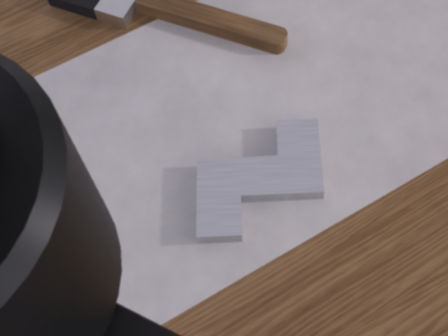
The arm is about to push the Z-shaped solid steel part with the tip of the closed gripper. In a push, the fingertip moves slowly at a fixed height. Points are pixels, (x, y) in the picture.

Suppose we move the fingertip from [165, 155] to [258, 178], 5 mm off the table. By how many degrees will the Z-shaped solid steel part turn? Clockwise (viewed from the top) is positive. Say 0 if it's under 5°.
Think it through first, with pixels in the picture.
In the picture, it goes mostly right.
The center of mass is at [259, 178].
The push's line passes through the center of mass.
Pushing right, through the center of mass, slides it with almost no turn.
Answer: 0
